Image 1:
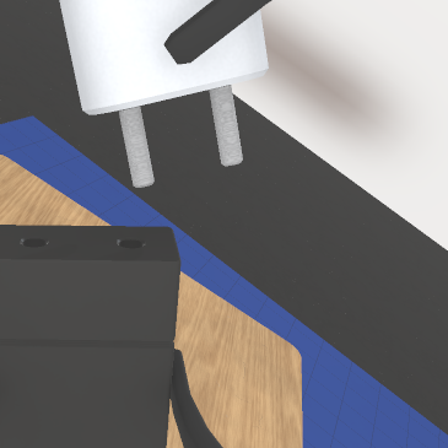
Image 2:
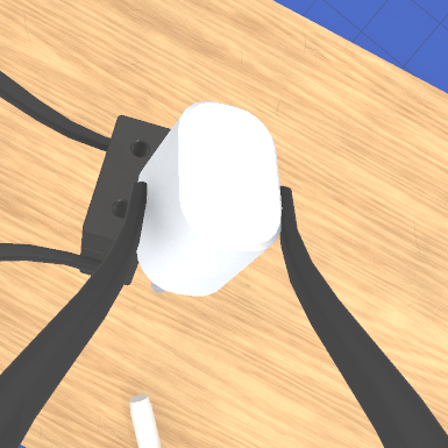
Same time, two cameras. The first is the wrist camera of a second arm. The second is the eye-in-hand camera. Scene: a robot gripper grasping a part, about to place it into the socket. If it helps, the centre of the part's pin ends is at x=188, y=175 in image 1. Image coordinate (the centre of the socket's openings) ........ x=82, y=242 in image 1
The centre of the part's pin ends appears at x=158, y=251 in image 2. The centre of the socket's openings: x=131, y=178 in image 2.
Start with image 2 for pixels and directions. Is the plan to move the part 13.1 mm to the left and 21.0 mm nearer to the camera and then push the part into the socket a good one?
Not yet. That move goes the wrong way. Tilt the part's rear end 11° to the left and 14° nearer to the camera, pivoting on its tip. Twist it 12° clockwise, as seen from its rear end. Shift the part 13.1 mm to the left and 21.0 mm further from the camera. Then guide it straight in.
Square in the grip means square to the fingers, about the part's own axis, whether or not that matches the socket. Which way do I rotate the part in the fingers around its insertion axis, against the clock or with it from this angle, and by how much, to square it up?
With the clock, 4°
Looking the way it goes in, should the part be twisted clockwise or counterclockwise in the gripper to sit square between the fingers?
It should be twisted clockwise in the gripper.
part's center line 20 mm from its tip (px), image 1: x=170, y=75
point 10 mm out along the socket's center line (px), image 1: x=83, y=193
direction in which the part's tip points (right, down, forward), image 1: [0.22, 0.94, 0.26]
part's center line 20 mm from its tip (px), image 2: x=188, y=218
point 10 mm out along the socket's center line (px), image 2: x=134, y=165
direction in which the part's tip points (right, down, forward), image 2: [-0.41, 0.50, 0.76]
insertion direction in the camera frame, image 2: [-0.17, 0.38, 0.91]
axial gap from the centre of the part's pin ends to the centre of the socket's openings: 9.8 mm
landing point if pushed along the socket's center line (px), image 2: x=154, y=260
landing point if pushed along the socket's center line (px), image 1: x=185, y=220
